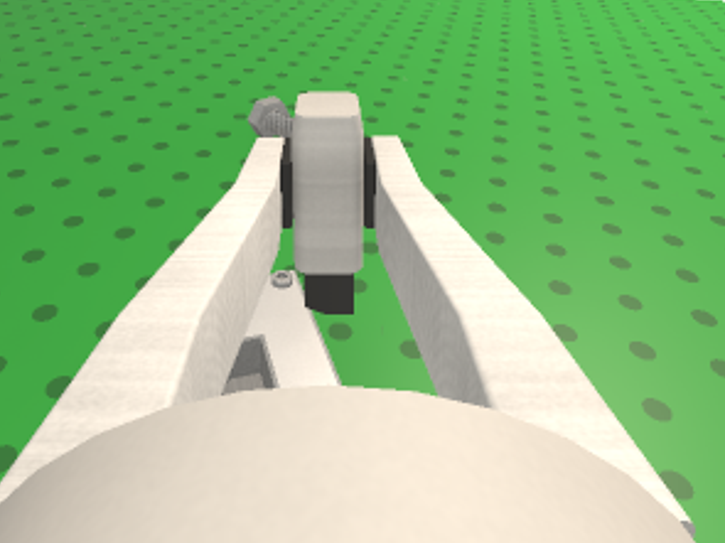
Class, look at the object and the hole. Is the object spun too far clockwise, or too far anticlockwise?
clockwise

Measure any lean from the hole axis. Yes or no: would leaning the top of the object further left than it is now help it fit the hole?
no

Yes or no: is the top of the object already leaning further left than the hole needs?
yes

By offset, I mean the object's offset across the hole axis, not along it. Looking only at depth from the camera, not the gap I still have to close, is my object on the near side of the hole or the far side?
It's on the far side.

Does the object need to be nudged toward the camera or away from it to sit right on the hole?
Toward it

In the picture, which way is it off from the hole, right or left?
right

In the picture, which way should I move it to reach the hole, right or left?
left

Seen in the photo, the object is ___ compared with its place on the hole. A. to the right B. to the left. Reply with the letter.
A

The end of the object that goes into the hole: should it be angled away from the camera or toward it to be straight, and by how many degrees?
Away from the camera, 6°
